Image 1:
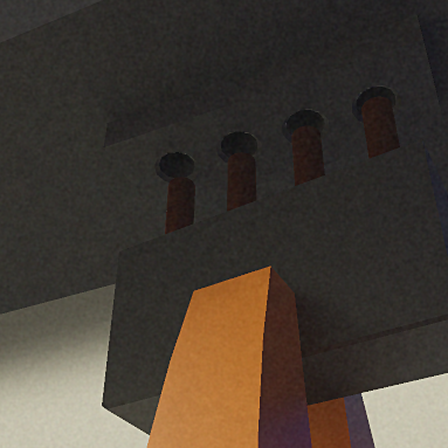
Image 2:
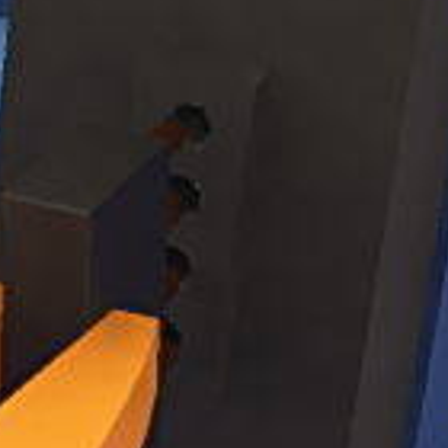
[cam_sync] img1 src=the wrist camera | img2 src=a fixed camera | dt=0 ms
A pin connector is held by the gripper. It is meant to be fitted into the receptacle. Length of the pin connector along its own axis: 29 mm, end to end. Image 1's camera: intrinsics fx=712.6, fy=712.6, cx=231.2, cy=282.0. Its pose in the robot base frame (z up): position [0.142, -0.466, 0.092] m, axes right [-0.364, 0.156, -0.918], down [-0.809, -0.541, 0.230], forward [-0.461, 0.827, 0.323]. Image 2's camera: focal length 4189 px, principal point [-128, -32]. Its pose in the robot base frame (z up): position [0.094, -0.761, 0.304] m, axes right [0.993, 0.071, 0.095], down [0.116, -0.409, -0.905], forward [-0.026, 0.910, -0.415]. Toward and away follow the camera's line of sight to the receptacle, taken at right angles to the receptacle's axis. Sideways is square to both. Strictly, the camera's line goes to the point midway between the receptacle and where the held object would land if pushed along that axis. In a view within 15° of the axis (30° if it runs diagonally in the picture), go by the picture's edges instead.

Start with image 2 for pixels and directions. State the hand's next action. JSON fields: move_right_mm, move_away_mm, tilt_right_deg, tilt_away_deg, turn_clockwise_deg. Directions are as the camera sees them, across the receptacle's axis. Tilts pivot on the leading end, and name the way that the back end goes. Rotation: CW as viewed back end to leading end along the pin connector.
{"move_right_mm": -0.4, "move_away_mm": 0.0, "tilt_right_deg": 1, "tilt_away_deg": -1, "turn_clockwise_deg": 6}
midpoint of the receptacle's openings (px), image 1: [271, 138]
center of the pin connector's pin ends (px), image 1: [273, 149]
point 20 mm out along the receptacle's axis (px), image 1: [277, 281]
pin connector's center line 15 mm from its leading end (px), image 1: [278, 258]
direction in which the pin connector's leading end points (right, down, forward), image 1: [0.00, -0.82, 0.57]
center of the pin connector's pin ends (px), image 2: [168, 245]
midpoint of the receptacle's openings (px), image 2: [173, 233]
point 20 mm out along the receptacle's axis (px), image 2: [94, 314]
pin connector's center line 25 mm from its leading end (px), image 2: [61, 345]
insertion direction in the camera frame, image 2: [0.44, -0.34, 0.83]
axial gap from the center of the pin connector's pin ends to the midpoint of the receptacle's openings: 2 mm
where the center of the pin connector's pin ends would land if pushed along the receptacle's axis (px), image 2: [176, 236]
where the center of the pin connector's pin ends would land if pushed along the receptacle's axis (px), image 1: [272, 135]
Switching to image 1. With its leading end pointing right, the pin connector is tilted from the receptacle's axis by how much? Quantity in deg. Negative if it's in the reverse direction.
0
